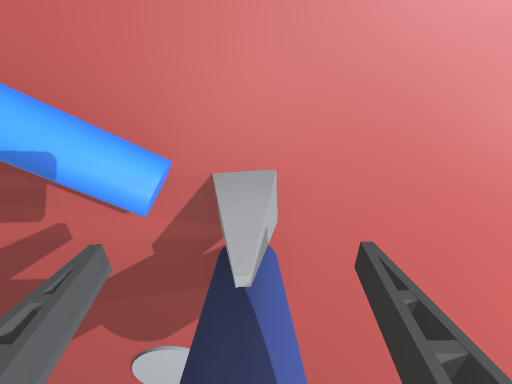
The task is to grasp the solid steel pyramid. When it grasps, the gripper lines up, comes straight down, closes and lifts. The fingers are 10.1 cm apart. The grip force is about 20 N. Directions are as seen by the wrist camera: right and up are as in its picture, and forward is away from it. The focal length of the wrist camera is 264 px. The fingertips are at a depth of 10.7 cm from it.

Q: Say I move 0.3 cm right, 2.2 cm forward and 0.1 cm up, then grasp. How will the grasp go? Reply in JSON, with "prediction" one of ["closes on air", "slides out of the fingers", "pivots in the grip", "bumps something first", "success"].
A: {"prediction": "success"}
